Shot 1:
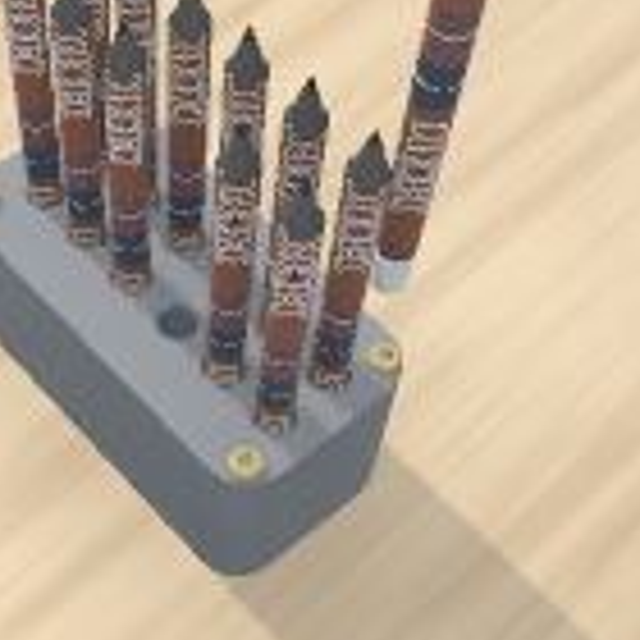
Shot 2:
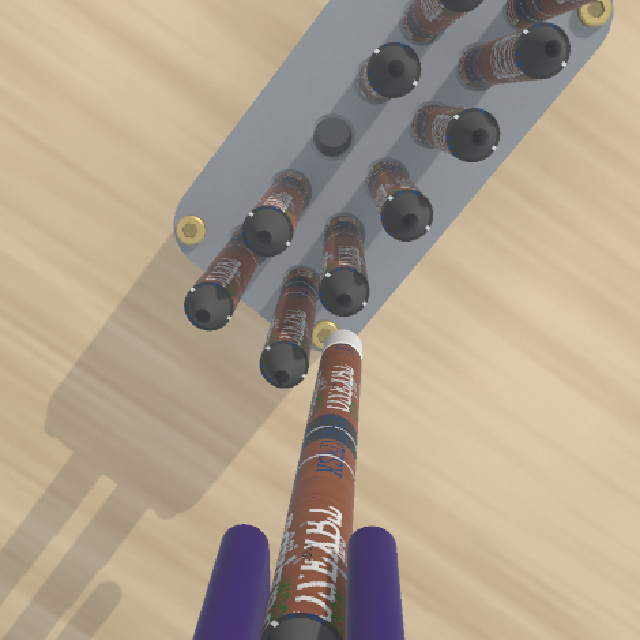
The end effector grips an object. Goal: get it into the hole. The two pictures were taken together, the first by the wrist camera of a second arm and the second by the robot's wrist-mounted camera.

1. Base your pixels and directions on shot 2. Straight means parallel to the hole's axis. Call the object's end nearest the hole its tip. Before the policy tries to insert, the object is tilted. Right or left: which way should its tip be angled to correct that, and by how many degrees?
Left, 2 degrees
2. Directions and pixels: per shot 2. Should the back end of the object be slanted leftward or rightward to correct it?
It should be slanted rightward.
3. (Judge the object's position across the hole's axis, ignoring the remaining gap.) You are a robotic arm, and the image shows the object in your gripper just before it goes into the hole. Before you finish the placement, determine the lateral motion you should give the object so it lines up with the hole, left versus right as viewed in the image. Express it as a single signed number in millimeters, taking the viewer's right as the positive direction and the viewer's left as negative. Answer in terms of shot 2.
-3 mm
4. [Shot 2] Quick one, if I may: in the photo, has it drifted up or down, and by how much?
Down, 38 mm
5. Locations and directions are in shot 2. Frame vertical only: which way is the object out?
Toward the bottom
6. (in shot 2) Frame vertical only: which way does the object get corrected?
Toward the top
